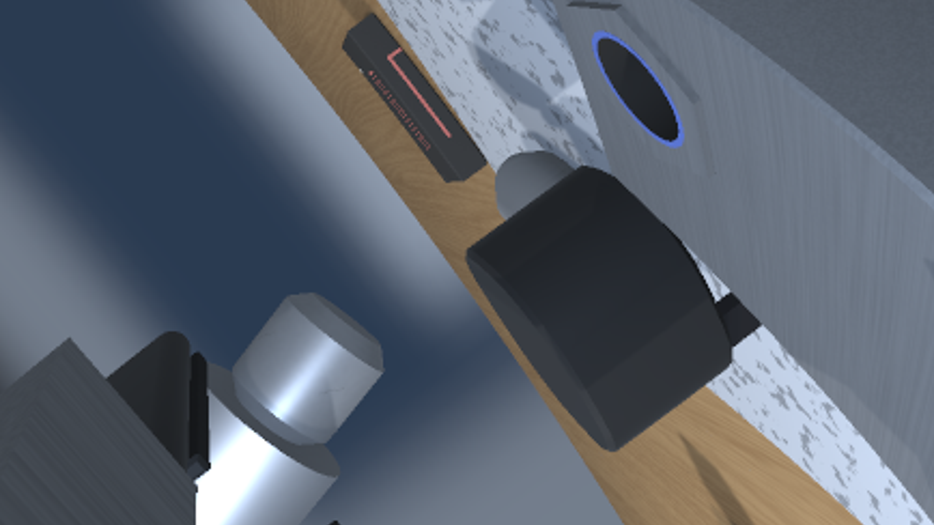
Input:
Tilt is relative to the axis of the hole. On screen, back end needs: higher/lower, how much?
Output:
Higher, 15°

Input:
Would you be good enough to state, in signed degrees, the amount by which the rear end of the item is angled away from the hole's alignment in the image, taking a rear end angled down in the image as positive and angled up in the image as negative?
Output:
+15°

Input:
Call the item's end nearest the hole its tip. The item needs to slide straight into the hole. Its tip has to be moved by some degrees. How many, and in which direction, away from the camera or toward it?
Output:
4 degrees, away from the camera.

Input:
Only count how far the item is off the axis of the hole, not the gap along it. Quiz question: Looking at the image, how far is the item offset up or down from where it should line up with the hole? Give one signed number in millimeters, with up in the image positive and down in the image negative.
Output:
-1.4 mm

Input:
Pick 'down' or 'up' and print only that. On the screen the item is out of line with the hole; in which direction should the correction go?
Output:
up
